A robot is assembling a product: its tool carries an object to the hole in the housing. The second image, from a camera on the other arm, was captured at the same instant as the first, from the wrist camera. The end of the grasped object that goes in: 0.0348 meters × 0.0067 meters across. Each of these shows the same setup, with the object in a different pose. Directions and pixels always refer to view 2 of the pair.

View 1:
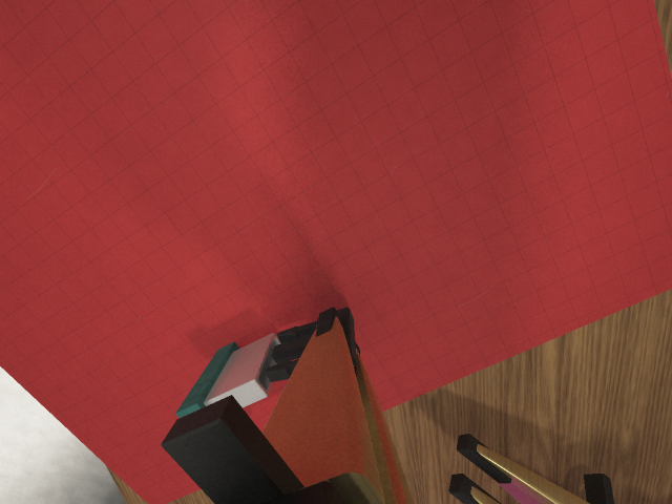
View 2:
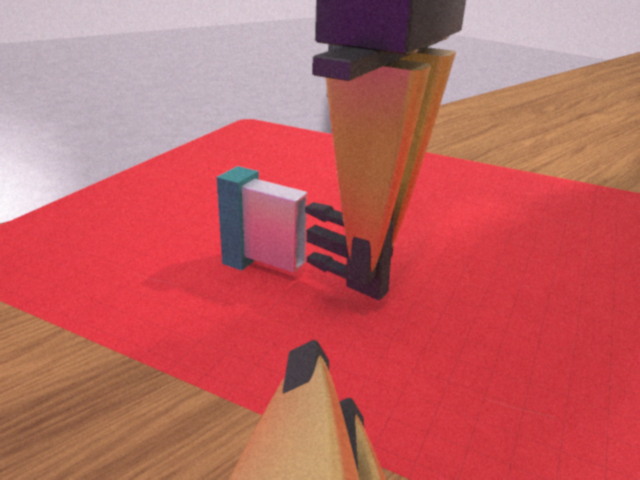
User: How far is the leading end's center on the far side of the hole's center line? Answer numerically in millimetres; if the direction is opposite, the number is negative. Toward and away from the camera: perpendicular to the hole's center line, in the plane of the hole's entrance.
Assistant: 1.7
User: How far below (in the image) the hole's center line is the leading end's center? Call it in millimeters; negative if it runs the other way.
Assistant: -1.5
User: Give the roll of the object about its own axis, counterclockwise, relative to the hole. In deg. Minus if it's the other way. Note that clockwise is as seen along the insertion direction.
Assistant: 3
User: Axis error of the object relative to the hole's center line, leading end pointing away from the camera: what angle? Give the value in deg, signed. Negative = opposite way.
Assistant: 8
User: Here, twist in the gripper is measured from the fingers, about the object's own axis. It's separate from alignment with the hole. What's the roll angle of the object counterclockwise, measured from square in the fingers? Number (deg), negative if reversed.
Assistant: 3
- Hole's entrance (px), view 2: (301, 233)

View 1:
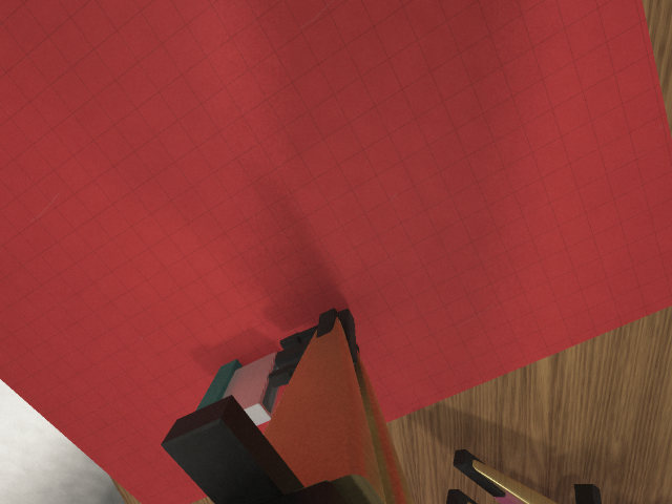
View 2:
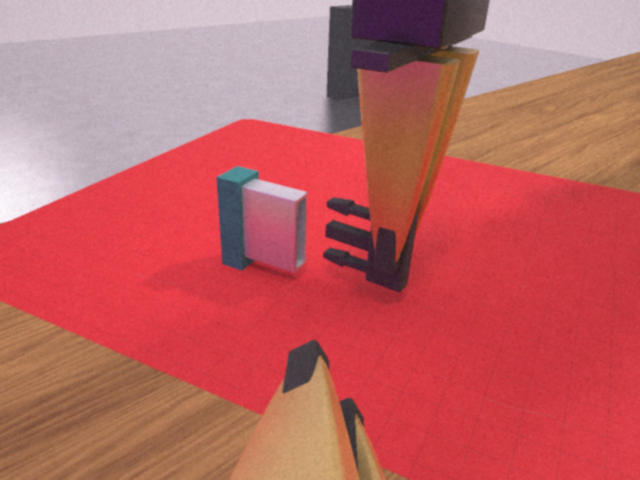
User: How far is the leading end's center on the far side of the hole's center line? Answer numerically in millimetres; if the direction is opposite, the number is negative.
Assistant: 8.6
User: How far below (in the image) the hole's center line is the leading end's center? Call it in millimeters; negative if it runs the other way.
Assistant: -6.2
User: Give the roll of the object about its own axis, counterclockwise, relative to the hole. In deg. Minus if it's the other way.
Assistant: -1
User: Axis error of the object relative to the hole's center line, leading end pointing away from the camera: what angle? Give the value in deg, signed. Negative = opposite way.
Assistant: 3
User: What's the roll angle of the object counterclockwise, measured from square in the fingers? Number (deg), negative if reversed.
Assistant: 0
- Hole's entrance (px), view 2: (301, 233)
